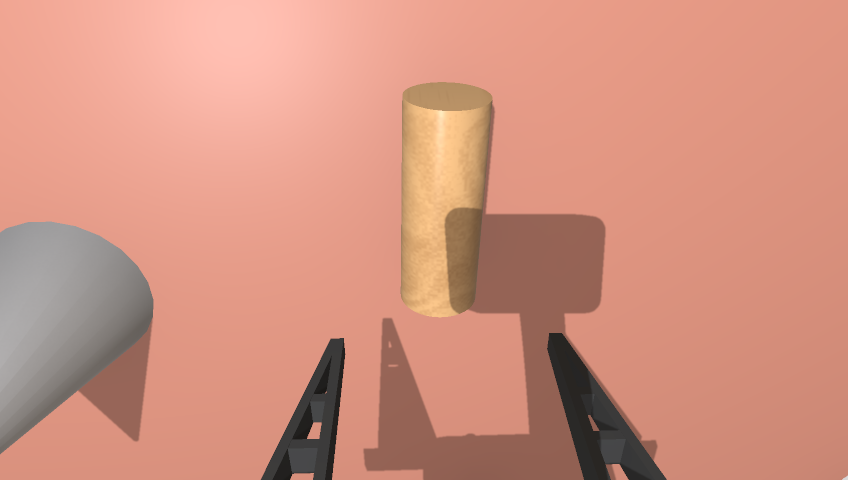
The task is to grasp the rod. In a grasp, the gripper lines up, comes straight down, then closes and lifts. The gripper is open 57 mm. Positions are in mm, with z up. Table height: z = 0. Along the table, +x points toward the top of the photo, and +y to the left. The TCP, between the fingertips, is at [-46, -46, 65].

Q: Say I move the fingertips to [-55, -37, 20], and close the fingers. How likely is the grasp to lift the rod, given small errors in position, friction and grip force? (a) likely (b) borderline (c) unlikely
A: b
